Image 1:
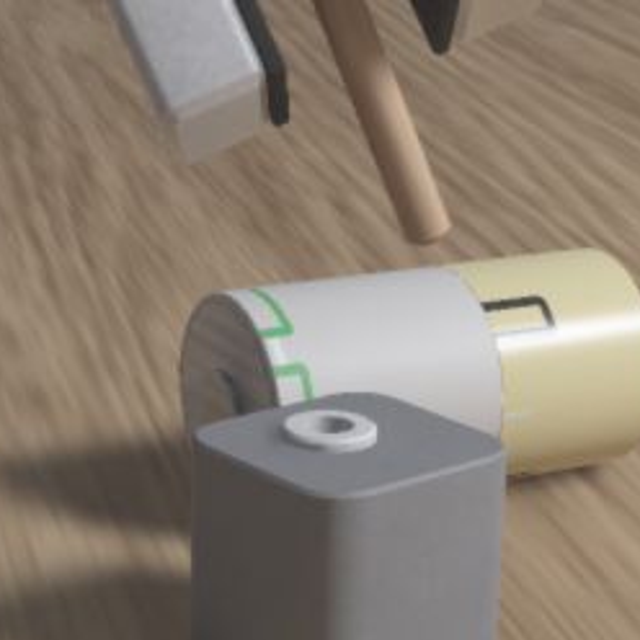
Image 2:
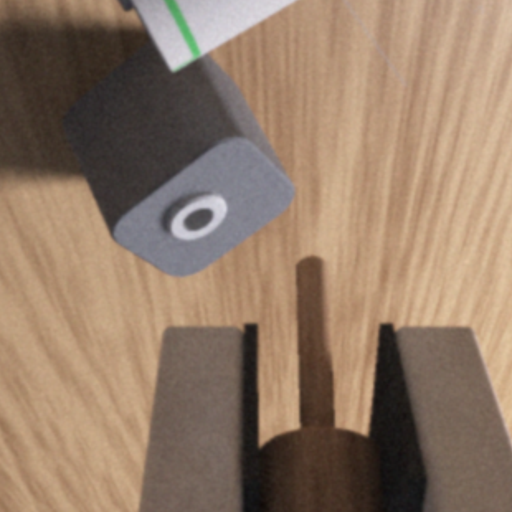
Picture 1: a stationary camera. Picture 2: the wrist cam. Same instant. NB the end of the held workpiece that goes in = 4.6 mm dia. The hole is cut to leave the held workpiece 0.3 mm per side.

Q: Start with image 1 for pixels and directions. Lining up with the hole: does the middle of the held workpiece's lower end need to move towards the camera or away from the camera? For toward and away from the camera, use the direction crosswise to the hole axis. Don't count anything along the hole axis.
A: Towards
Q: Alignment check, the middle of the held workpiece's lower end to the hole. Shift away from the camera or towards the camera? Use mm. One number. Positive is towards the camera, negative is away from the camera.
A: 7.4
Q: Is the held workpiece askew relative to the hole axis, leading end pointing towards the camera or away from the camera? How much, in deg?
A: Away, 6°
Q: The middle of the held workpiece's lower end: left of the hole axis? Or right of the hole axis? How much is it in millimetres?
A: Right, 9.2 mm
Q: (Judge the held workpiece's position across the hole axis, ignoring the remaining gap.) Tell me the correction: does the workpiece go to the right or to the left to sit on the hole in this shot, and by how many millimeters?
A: To the left, 9.2 millimeters
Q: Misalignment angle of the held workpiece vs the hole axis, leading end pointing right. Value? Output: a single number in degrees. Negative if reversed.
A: 23
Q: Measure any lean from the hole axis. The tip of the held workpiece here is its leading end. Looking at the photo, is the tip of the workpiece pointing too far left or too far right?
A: It's pointing too far right.
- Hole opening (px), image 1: (328, 424)
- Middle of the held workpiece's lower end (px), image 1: (431, 239)
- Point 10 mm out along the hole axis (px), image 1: (331, 324)
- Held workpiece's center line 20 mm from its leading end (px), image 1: (356, 47)
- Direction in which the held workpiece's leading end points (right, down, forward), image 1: [0.36, 0.82, 0.45]
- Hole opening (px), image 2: (198, 219)
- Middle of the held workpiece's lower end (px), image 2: (311, 261)
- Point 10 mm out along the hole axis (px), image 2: (224, 271)
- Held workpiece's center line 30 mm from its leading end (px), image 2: (318, 461)
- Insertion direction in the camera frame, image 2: [-0.40, -0.82, 0.40]
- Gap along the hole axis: 16.7 mm
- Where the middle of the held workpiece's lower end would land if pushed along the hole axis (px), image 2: (263, 174)
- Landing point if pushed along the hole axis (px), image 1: (424, 403)
